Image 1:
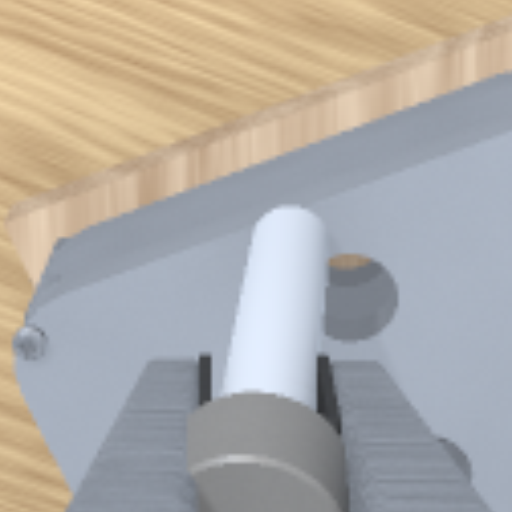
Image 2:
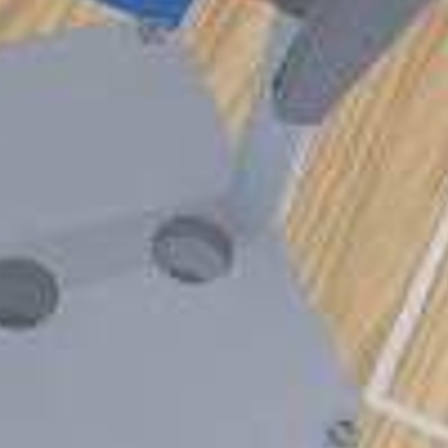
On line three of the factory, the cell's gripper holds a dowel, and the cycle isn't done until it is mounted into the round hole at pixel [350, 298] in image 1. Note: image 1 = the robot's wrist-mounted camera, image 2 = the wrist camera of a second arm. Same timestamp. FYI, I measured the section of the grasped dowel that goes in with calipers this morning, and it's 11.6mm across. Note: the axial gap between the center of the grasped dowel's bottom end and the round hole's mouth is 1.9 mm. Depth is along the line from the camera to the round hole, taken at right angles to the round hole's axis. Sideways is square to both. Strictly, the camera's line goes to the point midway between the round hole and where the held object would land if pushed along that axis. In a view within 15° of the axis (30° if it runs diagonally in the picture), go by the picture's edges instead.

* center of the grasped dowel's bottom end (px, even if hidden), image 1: (291, 237)
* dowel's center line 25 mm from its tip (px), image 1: (280, 320)
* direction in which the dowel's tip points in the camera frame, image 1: [0.10, -0.32, 0.94]
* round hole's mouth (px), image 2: (192, 249)
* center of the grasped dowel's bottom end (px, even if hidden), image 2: (254, 207)
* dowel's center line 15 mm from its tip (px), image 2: (269, 155)
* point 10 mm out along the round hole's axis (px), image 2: (202, 218)
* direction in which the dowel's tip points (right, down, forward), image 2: [-0.02, 0.55, 0.84]
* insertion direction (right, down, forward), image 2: [-0.04, 0.50, 0.86]
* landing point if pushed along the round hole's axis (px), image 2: (252, 213)
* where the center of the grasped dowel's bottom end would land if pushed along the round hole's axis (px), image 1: (291, 231)

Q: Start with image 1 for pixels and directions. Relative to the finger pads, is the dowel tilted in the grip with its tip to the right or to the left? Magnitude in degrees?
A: right, 7°

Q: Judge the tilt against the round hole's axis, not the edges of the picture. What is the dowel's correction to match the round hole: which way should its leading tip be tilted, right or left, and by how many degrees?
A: Left, 3 degrees

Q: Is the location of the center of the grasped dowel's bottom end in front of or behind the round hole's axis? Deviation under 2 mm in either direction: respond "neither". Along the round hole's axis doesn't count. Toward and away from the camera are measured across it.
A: in front

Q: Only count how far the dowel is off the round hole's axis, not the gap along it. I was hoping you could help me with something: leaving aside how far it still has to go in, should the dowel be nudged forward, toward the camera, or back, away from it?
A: back

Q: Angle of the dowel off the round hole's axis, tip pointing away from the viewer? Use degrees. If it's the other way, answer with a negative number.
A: -1
